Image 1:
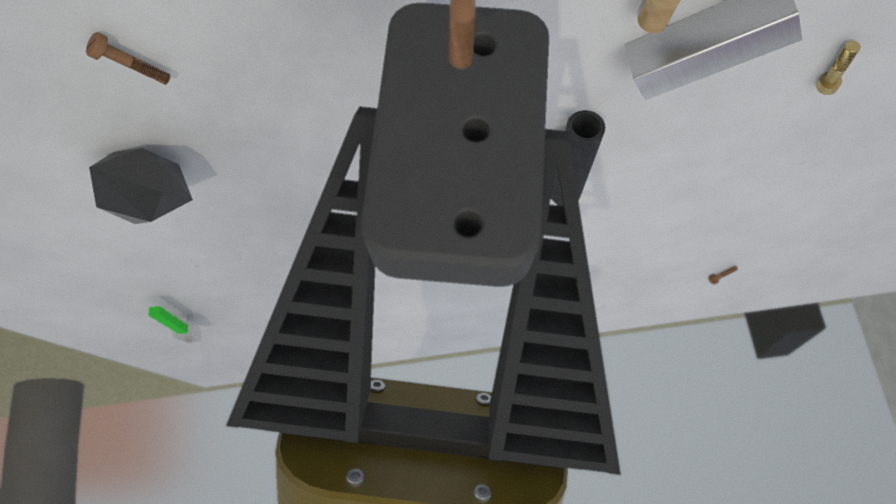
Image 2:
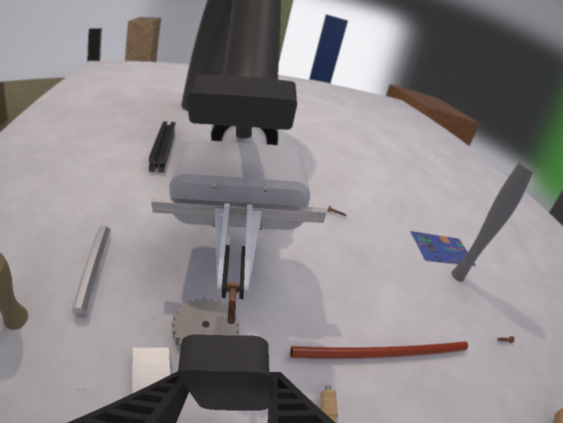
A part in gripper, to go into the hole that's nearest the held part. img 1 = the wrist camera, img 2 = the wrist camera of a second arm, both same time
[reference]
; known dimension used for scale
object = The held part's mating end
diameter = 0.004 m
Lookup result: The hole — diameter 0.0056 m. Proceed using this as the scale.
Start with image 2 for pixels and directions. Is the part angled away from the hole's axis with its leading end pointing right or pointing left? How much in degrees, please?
0°
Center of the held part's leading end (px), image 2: x=231, y=322
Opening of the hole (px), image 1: x=476, y=129
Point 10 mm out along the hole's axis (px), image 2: x=237, y=343

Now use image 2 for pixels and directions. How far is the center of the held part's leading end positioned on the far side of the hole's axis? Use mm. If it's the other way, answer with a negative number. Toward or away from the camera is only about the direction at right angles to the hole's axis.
1.3
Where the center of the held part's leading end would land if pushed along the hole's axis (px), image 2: x=229, y=362

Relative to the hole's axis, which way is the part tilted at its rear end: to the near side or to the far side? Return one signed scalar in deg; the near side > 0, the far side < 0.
0
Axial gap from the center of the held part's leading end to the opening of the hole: 22.2 mm
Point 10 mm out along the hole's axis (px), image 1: x=478, y=103
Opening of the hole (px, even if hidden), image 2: x=237, y=361
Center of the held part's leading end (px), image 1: x=460, y=59
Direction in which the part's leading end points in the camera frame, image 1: [0.00, 0.31, 0.95]
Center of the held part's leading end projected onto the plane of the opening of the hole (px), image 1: x=458, y=123
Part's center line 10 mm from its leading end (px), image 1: x=462, y=21

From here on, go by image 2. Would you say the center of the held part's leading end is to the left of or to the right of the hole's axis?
Left

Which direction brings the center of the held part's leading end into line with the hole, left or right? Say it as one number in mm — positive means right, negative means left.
3.6

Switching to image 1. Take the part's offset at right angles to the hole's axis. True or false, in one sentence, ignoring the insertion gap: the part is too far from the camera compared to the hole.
True, it is too far from the camera.
